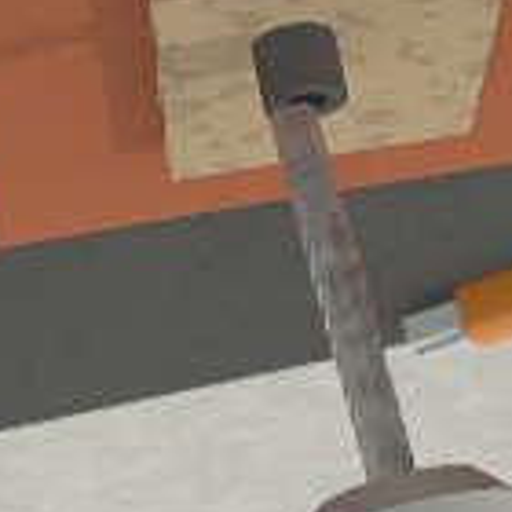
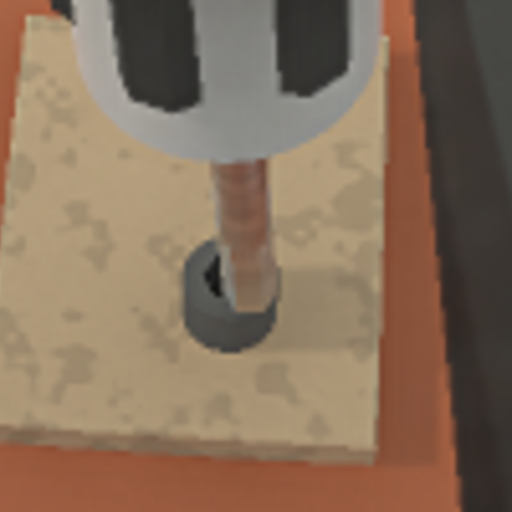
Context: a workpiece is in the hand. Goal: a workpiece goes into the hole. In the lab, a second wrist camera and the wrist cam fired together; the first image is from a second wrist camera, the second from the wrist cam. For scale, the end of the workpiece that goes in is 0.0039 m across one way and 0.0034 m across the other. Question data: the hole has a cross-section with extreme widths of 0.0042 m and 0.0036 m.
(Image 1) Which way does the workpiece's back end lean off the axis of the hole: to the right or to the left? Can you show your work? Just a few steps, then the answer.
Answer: Tip at (291, 111)
30 mm back along its center line: (387, 460)
If it were straight, that would be at (363, 465)
The difference has a component of 25.3 px to the right
At about 13.07 px/mm, that's 25.3 / 13.07 = 1.9 mm
Its back end leans asin(1.9 / 30) = 4° that way, so its tip points to the left
So: right
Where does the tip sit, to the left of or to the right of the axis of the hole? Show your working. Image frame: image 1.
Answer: Tip at (291, 111), hole at (306, 103)
Gap along the axis ≈ 1.3 mm
Pushed straight in, it lands at (288, 96)
Its miss has a component of 15.9 px to the left
Scale that way ≈ 12.31 px/mm
Offset = 15.9 / 12.31 = 1.3 mm
So: left
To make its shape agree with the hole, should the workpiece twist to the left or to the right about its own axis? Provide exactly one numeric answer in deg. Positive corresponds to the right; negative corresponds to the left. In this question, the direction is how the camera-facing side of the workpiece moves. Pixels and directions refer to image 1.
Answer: 3
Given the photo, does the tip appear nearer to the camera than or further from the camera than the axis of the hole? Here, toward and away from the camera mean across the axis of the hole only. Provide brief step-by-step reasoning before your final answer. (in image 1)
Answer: Image 1: tip at (291, 111), hole at (306, 103)
Image 2: tip at (250, 292), hole at (230, 276)
Let g be the gap along the axis, d the offset away from image 1's camera, and s the offset to the right in image 1
s ≈ -1.3 mm
In image 1 it looks 0.4 mm out along the axis: 0.91 g + 0.41 d = 0.4
In image 2 it looks -1.1 mm out along the axis: 0.46 g + 0.88 d - 0.07 s = -1.1
Solving: g = 1.4 mm, d = -2.1 mm
So: nearer
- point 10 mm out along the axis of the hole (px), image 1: (329, 214)
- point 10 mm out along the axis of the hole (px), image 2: (233, 212)
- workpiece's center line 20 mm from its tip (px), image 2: (238, 157)
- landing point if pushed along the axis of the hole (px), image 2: (249, 301)
